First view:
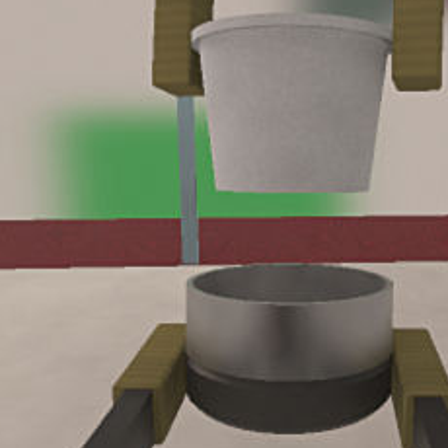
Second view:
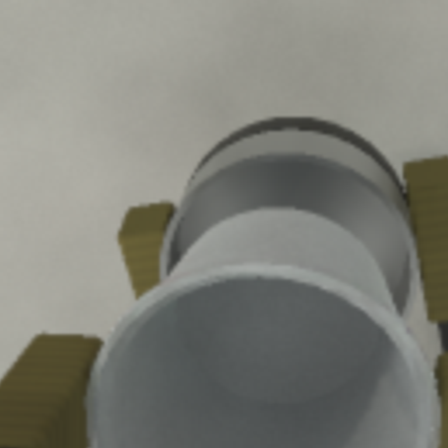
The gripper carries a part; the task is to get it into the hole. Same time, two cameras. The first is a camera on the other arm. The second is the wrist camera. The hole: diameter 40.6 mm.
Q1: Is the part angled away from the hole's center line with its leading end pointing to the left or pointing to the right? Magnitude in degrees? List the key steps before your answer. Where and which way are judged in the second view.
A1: Leading end at (279, 310)
30 mm back along its center line: (263, 419)
If it were straight, that would be at (263, 419)
The difference has a component of 0.2 px to the right
At about 8.33 px/mm, that's 0.2 / 8.33 = 0.0 mm
Its rear end leans asin(0.0 / 30) = 0° that way
Final answer: 0°
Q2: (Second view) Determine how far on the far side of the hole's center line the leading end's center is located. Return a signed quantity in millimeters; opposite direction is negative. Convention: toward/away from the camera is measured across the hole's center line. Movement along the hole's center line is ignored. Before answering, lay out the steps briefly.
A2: The second view: leading end at (279, 310), hole at (288, 275)
The first view: leading end at (292, 189), hole at (290, 280)
Let g be the gap along the axis, d the offset away from the second view's camera, and s the offset to the right in the second view
s ≈ -0.7 mm
In the second view it looks 5.2 mm out along the axis: 0.41 g + 0.91 d = 5.2
In the first view it looks 19.2 mm out along the axis: 0.98 g - 0.18 d - 0.07 s = 19.2
Solving: g = 19.0 mm, d = -2.9 mm
Final answer: -2.9
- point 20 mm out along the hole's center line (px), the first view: (290, 185)
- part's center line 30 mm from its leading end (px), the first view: (294, 46)
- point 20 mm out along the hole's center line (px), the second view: (281, 330)
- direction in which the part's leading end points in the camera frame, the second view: [0.03, -0.31, 0.95]
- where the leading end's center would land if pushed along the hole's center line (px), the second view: (287, 259)
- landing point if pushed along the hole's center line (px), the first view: (292, 277)
